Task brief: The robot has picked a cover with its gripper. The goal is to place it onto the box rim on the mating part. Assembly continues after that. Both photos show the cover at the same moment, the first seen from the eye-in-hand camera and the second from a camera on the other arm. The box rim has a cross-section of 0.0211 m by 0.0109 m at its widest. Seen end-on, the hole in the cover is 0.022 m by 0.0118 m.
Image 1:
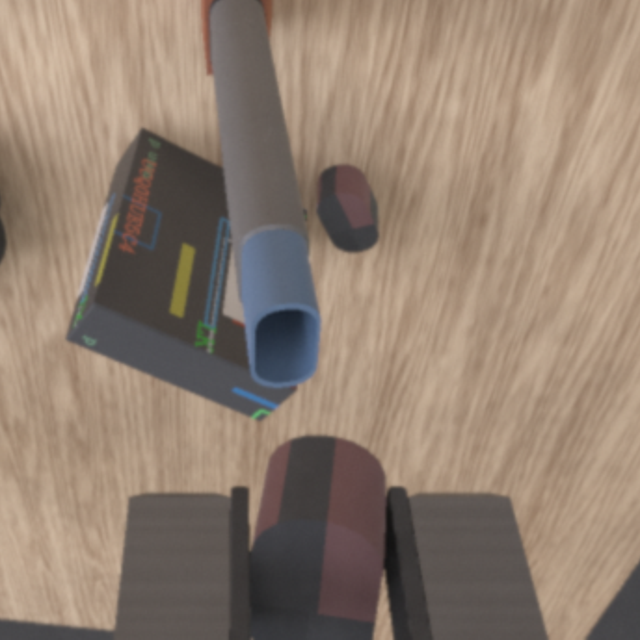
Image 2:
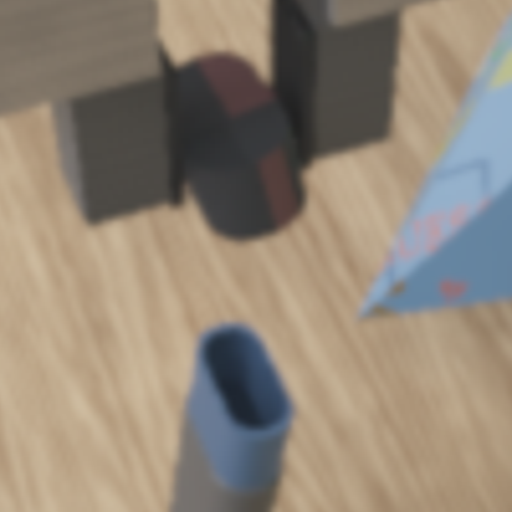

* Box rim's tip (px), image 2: (244, 378)
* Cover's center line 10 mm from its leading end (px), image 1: (315, 576)
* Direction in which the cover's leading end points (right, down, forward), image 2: [0.17, 0.62, 0.77]
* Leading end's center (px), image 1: (322, 508)
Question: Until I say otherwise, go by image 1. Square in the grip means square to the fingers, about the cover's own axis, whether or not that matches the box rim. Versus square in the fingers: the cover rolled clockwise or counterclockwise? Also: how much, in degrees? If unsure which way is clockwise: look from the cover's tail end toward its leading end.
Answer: Clockwise, 1°
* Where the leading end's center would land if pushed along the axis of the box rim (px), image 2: (219, 321)
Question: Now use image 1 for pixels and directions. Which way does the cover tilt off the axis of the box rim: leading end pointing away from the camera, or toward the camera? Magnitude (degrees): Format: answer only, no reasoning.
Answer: Away, 16°
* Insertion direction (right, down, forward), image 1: [-0.09, -0.68, 0.73]
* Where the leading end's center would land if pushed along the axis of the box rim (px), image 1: (288, 302)
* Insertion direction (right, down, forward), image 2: [-0.16, 0.52, 0.84]
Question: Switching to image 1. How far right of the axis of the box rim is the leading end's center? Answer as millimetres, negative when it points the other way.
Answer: 1.6
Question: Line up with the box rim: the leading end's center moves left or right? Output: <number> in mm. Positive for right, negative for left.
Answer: -1.6
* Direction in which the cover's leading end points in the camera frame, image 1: [0.17, -0.47, 0.86]
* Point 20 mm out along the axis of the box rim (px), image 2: (259, 302)
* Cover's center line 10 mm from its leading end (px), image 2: (225, 127)
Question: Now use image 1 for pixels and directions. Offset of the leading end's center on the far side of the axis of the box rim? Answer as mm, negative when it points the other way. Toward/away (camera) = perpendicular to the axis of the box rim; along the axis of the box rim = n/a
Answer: -10.8
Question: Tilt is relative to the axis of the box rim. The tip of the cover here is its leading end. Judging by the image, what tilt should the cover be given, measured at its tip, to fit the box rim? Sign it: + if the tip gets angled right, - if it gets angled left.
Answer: -12°
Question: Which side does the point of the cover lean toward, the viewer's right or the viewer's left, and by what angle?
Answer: The viewer's right, 12°
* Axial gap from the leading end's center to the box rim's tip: 33.6 mm
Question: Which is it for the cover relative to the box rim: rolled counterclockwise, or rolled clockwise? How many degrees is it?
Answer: Clockwise, 1°
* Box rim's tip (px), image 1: (285, 347)
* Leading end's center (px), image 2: (241, 182)
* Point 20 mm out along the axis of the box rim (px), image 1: (302, 459)
